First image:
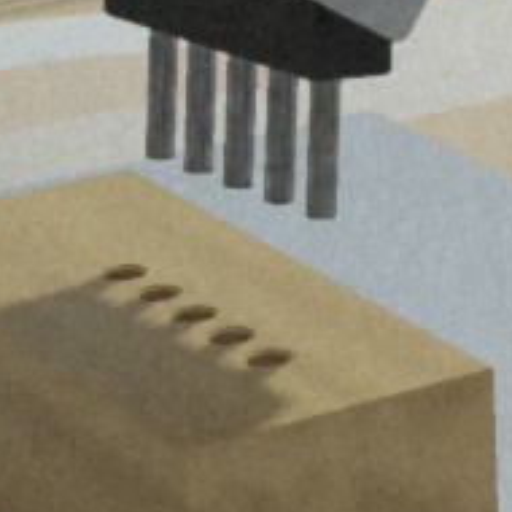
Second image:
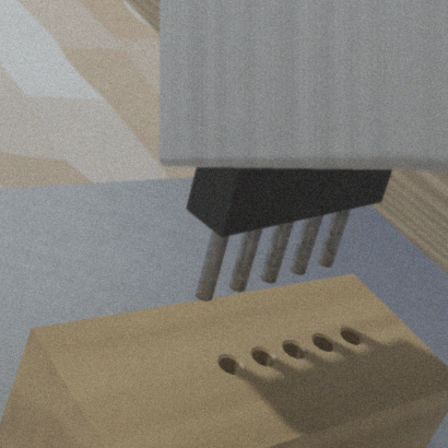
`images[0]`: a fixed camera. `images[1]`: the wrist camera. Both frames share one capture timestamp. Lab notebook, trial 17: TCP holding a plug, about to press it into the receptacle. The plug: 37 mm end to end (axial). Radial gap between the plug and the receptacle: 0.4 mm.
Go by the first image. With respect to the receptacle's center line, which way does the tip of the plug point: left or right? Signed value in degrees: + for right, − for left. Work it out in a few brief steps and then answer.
Tip at [238, 186]
10 mm back along its center line: [243, 41]
If it were straight, that would be at [230, 44]
The difference has a component of 12.6 px right
At about 15.11 px/mm, that's 12.6 / 15.11 = 0.8 mm
Its rear end leans asin(0.8 / 10) = 5° that way, so its tip points left
Final answer: -5
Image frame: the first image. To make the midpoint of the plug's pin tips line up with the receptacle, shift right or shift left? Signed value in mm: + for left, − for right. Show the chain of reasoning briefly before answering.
Tip at [238, 186], receptacle at [193, 313]
Gap along the axis ≈ 6.9 mm
Pushed straight in, it lands at [243, 281]
Its miss has a component of 51.6 px right
Scale that way ≈ 15.07 px/mm
Offset = 51.6 / 15.07 = 3.4 mm
Final answer: 3.4
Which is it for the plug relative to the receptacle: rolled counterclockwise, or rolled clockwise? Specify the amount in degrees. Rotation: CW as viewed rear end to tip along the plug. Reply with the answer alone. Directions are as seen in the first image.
Counterclockwise, 4°
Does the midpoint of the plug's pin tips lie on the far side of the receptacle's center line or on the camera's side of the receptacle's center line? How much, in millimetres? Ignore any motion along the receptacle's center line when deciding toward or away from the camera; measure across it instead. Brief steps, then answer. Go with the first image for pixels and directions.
The first image: tip at [238, 186], receptacle at [193, 313]
The second image: tip at [268, 278], receptacle at [294, 349]
Let g be the gap along the axis, d the offset away from the first image's camera, and s the offset to the right in the first image
s ≈ 3.4 mm
In the first image it looks 8.4 mm out along the axis: 0.94 g + 0.35 d = 8.4
In the second image it looks -6.5 mm across the axis (right is positive): -0.87 d - 0.49 s = -6.5
Solving: g = 6.9 mm, d = 5.6 mm
Final answer: Far side, 5.6 mm
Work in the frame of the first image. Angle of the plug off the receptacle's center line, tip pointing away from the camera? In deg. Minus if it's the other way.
-6
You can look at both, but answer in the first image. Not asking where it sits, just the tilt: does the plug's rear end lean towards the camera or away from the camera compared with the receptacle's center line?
Away
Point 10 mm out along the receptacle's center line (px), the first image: [185, 171]
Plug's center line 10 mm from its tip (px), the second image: [289, 205]
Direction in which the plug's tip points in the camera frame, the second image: [-0.23, 0.90, 0.38]
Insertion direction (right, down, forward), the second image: [-0.33, 0.84, 0.42]
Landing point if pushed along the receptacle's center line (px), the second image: [247, 322]
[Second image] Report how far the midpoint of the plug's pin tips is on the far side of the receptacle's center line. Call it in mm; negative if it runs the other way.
0.5
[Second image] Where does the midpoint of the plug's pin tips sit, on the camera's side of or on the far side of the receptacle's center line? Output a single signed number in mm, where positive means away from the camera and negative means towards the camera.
0.5
